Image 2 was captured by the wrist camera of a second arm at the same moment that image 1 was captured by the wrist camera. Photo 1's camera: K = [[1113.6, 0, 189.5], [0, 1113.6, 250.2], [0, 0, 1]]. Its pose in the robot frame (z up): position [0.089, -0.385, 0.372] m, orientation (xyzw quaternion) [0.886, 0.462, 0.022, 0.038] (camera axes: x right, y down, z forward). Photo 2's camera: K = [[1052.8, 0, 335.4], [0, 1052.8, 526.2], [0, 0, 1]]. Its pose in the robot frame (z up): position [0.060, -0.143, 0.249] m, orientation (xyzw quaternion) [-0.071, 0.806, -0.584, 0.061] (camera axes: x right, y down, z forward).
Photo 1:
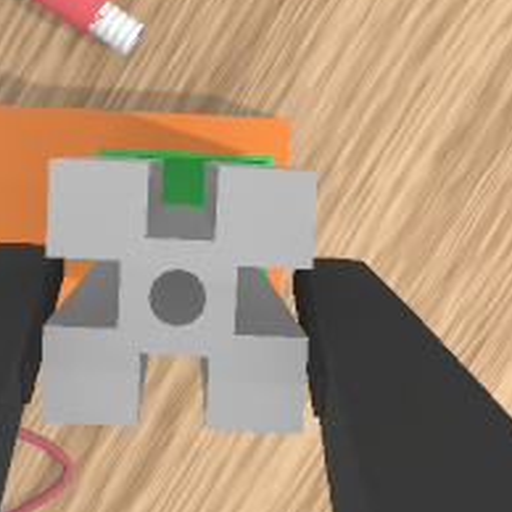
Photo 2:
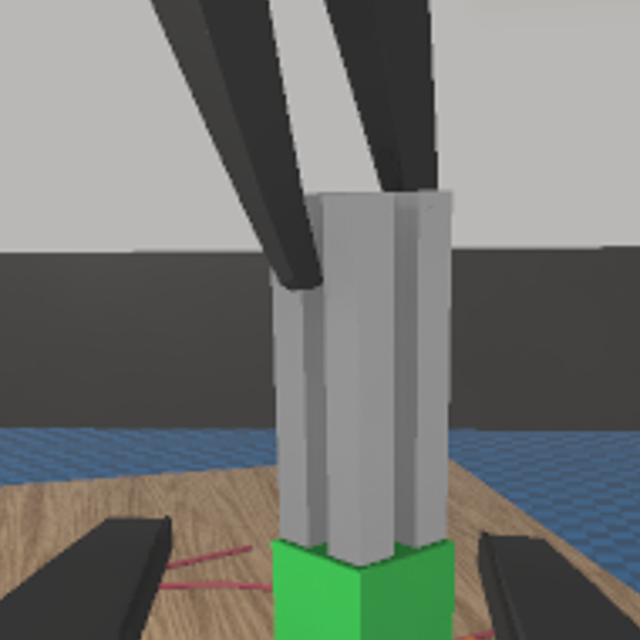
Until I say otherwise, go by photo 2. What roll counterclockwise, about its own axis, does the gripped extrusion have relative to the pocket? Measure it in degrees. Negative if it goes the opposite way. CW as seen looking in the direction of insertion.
0.0
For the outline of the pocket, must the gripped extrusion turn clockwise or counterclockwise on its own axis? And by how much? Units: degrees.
0.0 degrees
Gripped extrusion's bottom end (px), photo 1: (180, 239)
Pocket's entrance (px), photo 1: (180, 239)
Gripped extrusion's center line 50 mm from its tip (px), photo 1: (179, 266)
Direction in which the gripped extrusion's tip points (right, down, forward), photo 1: [0.00, -0.09, 1.00]
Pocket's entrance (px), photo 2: (363, 541)
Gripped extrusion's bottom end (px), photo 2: (363, 537)
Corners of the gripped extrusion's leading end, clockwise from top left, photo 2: (280, 537), (365, 513), (446, 538), (360, 566)
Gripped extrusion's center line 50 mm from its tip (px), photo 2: (361, 341)
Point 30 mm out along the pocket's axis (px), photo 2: (362, 426)
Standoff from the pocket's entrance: 1 mm
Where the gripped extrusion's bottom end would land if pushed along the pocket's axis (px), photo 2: (363, 541)
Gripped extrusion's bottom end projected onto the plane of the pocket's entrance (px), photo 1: (180, 239)
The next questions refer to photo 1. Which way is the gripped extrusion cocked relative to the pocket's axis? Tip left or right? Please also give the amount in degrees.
0.0 degrees
